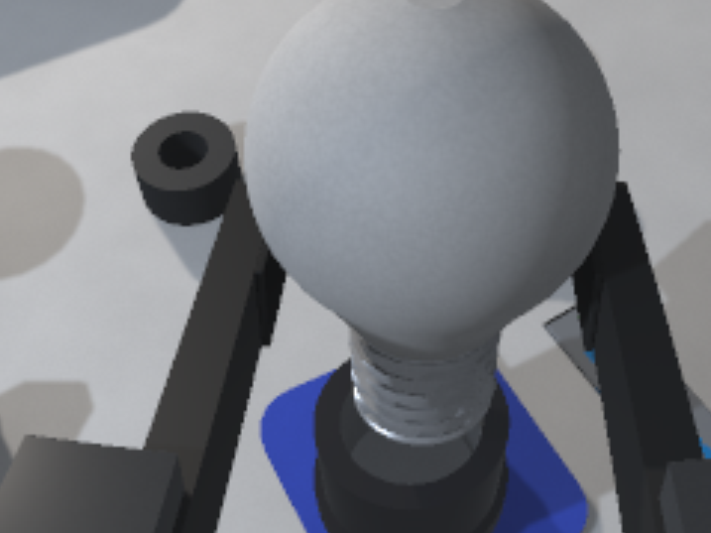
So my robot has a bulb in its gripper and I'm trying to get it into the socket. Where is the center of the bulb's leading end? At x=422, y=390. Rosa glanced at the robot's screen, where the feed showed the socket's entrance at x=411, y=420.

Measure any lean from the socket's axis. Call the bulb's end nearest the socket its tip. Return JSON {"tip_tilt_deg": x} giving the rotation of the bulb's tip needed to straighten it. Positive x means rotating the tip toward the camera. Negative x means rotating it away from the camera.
{"tip_tilt_deg": -8}
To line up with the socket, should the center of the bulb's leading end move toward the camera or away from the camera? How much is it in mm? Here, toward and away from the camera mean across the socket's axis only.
Toward, 2.2 mm
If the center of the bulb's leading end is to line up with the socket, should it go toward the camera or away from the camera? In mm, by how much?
Toward, 2.2 mm
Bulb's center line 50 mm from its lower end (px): x=430, y=191
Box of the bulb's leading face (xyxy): [357, 341, 487, 443]
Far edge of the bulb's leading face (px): x=423, y=340
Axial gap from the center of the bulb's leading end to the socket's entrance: 8.2 mm
